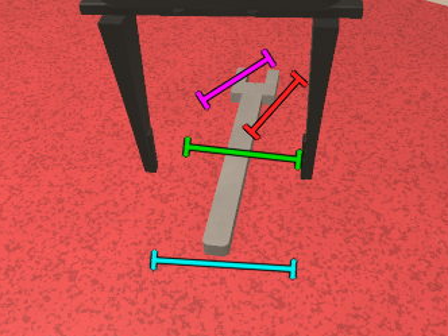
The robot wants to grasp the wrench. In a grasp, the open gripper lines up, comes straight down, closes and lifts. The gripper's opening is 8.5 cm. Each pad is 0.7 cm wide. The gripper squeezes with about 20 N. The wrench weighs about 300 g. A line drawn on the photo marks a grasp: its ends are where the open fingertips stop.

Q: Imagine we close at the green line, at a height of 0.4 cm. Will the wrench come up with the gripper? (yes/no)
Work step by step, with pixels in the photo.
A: Open fingertips: [186, 146] and [298, 159]
Way in: clear.
The fingers overlap it by 0.5 cm from their tips.
Width at the pads: 1.6 cm
Once gripped, the pads press on it head-on.
Weight: about 300 g
Center of mass: [242, 138], 1.6 cm horizontally from the middle of where it's gripped
The pads can hold that.
Answer: yes
